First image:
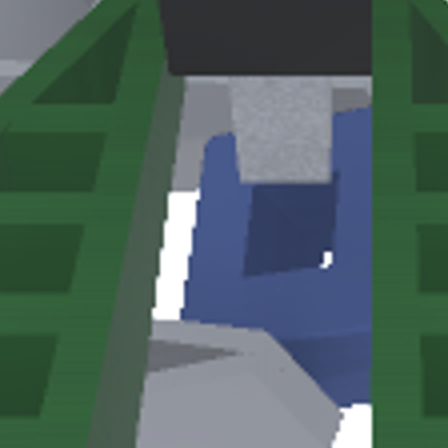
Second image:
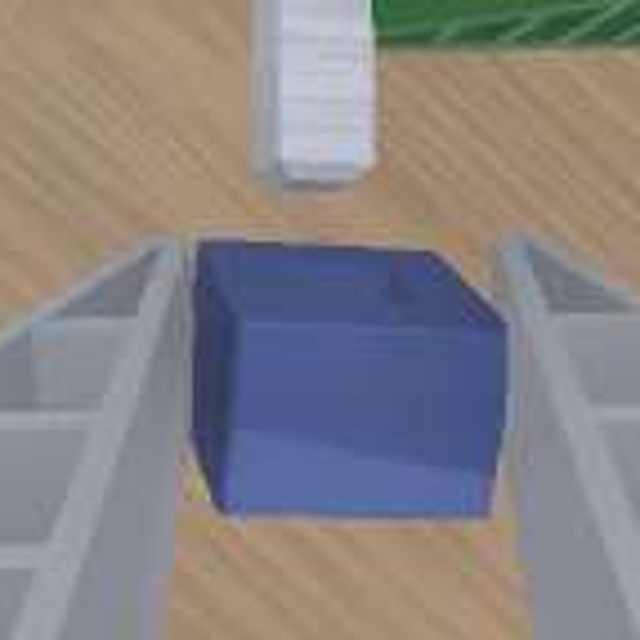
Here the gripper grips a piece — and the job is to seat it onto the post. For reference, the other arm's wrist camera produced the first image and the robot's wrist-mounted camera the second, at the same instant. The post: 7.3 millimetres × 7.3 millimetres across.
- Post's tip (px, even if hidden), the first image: (287, 149)
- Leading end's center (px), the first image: (291, 223)
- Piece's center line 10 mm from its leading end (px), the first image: (342, 273)
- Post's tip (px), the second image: (312, 186)
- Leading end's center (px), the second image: (349, 282)
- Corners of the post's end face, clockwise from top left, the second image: (272, 190), (291, 179), (353, 182), (333, 193)
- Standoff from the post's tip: 7.1 mm
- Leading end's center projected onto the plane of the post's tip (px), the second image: (347, 188)
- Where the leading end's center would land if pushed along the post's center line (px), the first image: (288, 180)
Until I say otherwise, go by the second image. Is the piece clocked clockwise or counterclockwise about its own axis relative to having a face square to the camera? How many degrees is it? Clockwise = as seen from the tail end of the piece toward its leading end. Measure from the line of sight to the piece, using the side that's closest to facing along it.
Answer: Clockwise, 16 degrees
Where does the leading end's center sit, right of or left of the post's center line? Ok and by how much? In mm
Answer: Right, 2.6 mm
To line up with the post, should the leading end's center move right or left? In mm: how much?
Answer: Left, 2.6 mm
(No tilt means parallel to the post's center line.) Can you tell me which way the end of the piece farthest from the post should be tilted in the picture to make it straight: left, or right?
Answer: Right
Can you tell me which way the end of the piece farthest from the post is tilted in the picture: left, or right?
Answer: Left
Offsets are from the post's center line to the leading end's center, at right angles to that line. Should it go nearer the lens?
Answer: Yes
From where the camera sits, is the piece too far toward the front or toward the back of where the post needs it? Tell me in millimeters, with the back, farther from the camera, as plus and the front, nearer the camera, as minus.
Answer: +1.0 mm
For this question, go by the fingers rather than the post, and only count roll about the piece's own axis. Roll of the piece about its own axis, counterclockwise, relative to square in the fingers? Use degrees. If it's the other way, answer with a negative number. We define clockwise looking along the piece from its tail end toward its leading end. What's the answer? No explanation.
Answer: -14
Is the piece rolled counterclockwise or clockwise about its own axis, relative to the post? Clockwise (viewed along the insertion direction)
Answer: Counterclockwise
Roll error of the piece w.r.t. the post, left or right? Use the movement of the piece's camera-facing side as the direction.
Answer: Left
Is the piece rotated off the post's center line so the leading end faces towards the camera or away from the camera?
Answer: Towards
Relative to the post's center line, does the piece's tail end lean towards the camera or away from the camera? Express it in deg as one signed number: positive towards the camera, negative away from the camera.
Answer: -24
